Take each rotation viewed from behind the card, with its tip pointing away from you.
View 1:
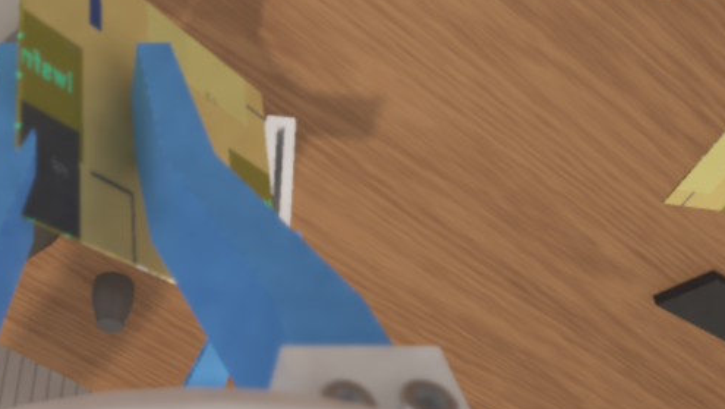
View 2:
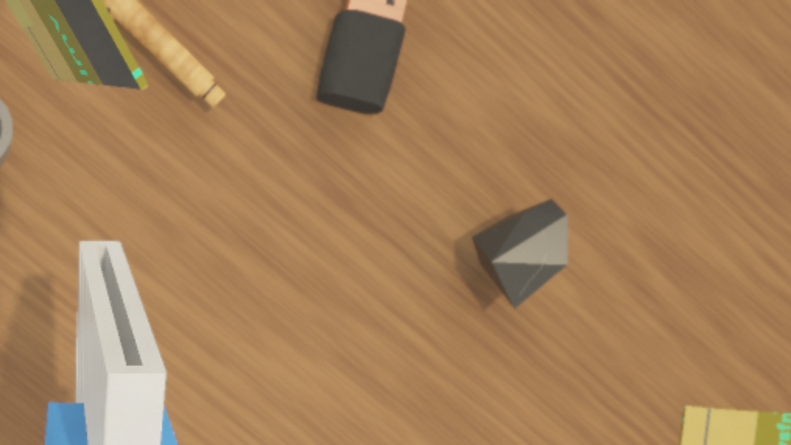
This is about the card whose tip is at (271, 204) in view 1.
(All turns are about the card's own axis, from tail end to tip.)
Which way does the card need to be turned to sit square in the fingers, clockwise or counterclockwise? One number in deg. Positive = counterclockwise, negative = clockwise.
3
